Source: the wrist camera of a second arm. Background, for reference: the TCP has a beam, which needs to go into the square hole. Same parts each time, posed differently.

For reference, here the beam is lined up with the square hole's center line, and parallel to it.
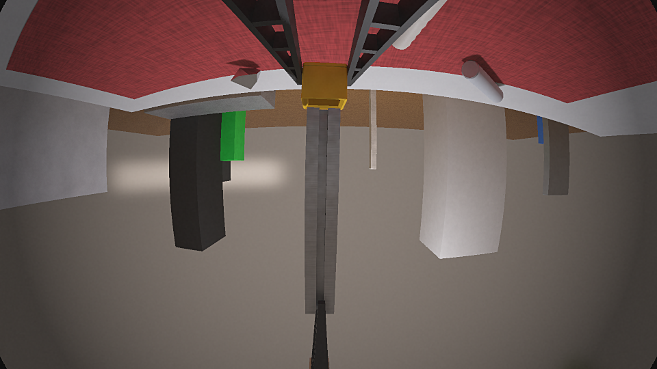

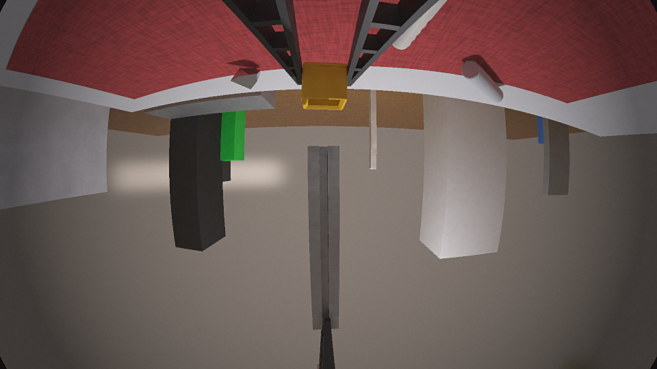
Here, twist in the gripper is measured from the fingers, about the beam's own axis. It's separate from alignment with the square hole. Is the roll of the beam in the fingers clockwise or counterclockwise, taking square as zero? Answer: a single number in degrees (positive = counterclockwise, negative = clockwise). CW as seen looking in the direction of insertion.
0
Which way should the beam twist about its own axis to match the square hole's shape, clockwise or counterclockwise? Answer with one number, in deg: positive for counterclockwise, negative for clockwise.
+1
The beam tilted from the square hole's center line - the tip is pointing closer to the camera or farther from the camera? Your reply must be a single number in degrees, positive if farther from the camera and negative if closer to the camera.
0
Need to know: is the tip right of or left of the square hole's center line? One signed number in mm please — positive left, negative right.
-0.3
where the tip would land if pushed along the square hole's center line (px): (323, 107)

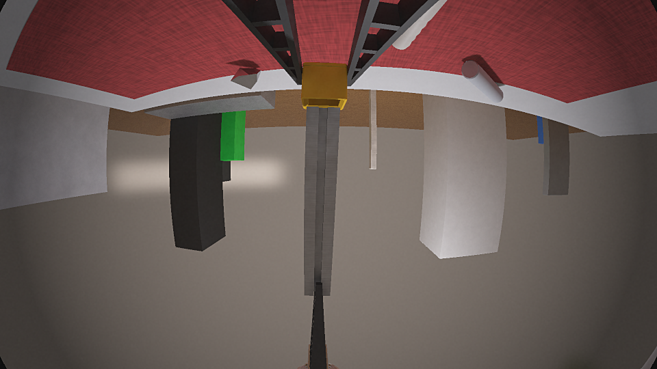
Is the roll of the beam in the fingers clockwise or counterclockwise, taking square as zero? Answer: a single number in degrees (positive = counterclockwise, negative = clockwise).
0
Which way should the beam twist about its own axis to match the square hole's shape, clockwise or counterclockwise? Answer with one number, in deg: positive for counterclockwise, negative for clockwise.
0
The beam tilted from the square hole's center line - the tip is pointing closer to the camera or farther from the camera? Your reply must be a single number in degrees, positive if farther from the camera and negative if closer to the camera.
-9
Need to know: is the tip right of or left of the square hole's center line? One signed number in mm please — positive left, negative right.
+0.2
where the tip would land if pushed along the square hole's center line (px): (323, 104)

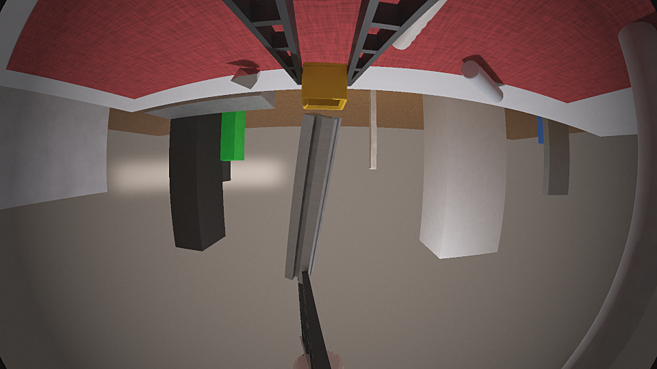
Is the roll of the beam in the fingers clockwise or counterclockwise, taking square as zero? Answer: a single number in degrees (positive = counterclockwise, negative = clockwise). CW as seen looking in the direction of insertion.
+29
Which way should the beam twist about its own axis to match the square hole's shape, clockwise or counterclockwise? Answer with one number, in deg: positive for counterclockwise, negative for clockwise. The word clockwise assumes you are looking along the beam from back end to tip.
-17
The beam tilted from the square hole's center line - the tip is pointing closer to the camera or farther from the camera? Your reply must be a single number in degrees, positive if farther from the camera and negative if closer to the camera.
-18
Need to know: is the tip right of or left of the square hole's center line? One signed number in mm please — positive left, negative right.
-0.1
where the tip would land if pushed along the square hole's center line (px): (323, 104)

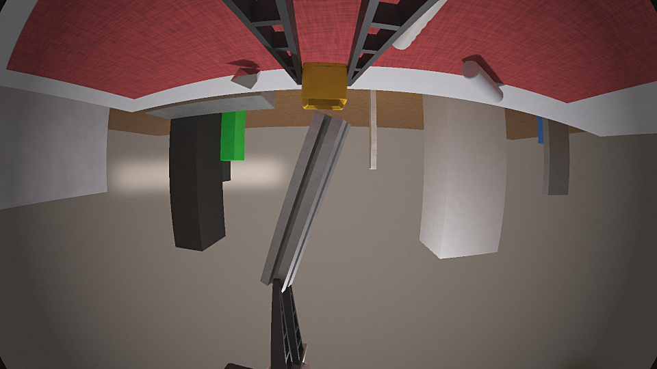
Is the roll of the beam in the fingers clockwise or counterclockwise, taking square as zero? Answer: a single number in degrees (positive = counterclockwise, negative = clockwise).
+13
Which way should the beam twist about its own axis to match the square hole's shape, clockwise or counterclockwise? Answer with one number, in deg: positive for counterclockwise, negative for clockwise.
-22
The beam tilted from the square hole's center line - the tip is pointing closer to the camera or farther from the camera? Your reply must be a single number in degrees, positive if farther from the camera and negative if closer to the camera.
-7
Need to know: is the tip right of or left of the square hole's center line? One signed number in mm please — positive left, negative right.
-7.0
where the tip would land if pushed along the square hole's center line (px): (334, 107)

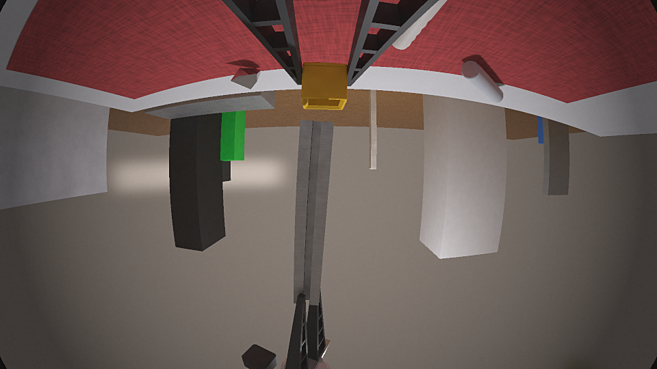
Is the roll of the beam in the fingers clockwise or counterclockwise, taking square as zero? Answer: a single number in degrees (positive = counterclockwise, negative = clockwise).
-21
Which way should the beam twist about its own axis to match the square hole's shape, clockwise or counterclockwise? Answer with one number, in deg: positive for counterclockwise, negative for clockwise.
-2
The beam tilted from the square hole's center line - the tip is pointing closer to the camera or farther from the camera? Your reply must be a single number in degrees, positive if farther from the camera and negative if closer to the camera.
-9
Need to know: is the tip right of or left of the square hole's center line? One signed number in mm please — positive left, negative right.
+3.3
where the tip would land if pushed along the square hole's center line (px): (318, 104)
